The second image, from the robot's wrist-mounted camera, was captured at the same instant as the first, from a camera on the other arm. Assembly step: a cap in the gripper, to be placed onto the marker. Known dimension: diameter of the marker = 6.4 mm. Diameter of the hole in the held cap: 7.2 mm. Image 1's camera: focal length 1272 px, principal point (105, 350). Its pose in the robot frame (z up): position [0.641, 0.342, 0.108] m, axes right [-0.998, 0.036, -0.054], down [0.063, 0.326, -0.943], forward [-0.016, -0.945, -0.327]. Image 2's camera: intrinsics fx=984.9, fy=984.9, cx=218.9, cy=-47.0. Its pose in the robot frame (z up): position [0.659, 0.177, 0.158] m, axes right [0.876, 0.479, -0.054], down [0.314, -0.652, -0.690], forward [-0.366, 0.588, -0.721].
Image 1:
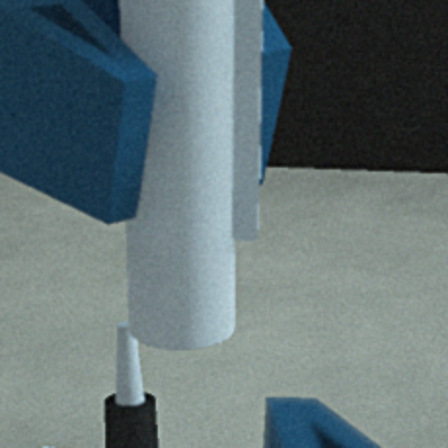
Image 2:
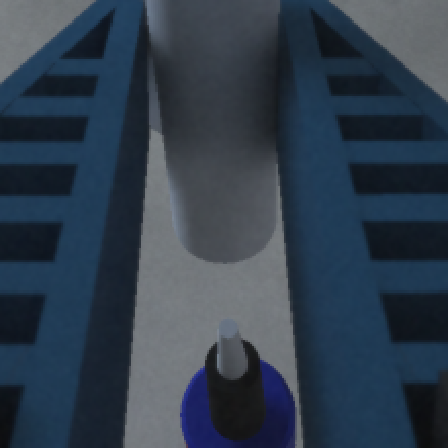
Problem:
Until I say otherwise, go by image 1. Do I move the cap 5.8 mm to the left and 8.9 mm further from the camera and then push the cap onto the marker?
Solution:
Not yet. Tilt the cap's back end 4 deg further from the camera, pivoting on its lower end. Then make that move, and slide it straight on.

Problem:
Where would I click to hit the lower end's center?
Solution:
(181, 330)

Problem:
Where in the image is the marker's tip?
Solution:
(125, 324)

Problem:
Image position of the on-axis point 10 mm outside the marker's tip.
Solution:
(121, 234)

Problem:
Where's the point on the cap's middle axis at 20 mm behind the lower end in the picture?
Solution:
(179, 136)

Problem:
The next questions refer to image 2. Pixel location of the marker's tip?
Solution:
(228, 328)

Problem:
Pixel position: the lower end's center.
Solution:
(224, 217)

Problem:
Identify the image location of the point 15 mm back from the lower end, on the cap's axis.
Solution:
(219, 125)

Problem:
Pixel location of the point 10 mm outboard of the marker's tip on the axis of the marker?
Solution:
(222, 281)

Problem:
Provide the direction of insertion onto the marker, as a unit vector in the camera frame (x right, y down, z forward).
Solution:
[0.05, 0.69, 0.72]

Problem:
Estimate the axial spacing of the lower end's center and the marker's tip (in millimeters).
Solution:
1.9 mm

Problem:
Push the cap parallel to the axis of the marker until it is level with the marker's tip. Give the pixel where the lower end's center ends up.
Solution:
(225, 226)

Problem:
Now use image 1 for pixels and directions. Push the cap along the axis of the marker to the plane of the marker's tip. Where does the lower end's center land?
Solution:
(181, 348)
